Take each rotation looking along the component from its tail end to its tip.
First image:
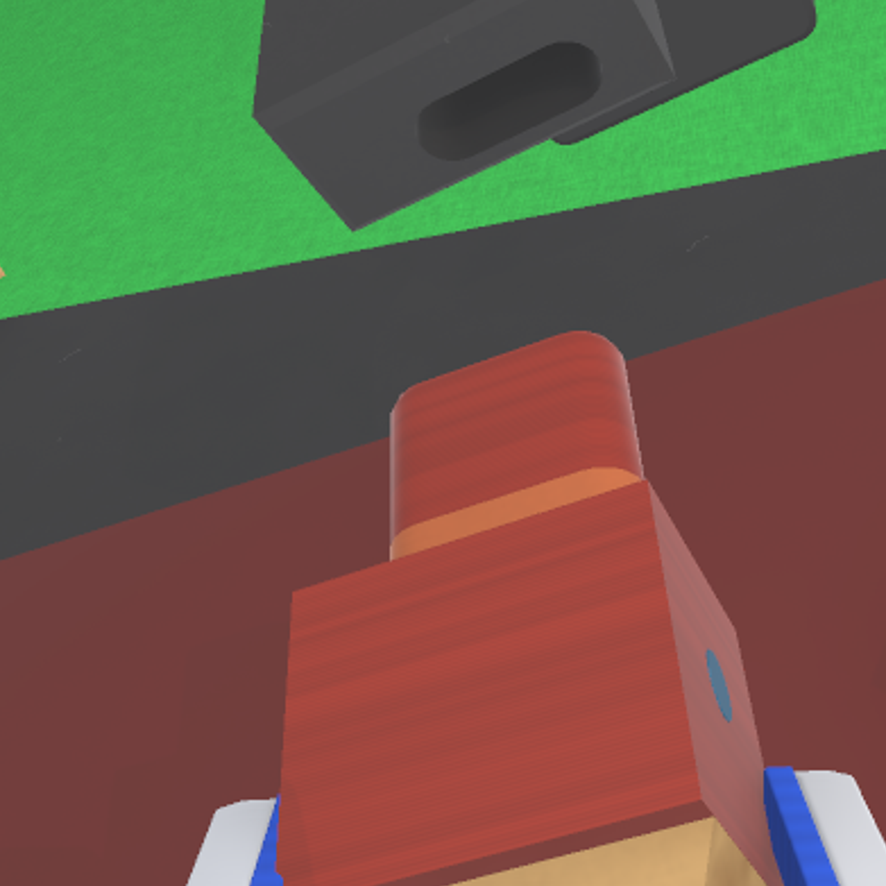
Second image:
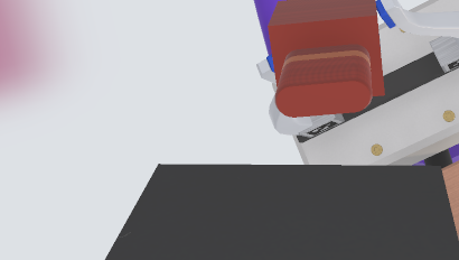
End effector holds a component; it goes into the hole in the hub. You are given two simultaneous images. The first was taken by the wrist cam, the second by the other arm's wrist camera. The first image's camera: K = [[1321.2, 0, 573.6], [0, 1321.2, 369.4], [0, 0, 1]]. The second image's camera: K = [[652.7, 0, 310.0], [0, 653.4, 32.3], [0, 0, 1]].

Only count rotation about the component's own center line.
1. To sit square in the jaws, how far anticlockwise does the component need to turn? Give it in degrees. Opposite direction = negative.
-22
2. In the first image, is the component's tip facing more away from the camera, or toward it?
Away
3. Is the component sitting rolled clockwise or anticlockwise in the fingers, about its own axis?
Anticlockwise
